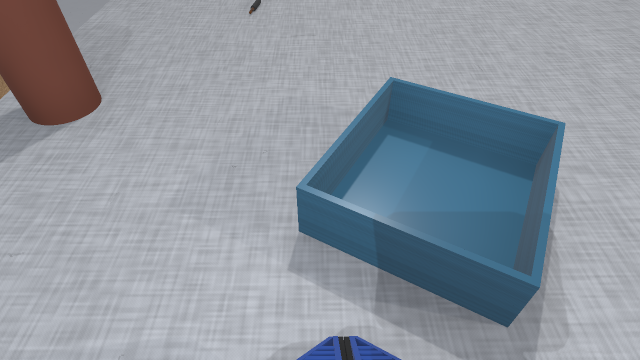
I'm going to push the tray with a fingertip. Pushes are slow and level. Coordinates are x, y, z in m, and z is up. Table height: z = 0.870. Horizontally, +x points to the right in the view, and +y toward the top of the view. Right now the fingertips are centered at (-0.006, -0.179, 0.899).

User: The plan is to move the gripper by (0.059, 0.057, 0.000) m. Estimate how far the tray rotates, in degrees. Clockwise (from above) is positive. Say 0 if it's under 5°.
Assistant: -9
